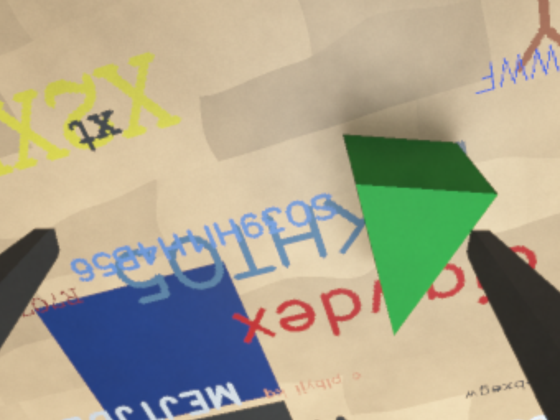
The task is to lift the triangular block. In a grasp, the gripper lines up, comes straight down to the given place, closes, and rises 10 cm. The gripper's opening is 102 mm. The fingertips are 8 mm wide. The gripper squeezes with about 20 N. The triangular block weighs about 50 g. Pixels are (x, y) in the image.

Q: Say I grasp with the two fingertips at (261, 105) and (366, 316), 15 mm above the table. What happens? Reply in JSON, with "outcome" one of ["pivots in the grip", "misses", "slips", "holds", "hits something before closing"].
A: {"outcome": "misses"}
